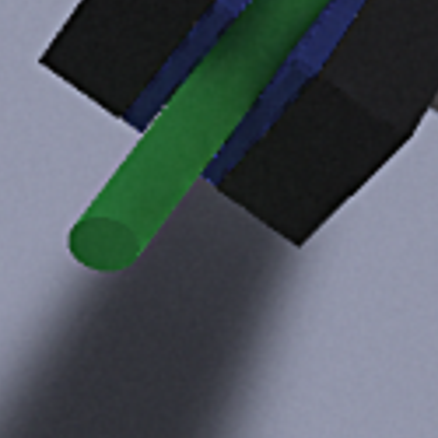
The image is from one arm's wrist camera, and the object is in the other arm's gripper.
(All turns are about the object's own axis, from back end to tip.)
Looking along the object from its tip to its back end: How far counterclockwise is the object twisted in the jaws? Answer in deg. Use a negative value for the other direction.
-11

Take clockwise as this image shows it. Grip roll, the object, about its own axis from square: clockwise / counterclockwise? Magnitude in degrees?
Clockwise, 11 degrees
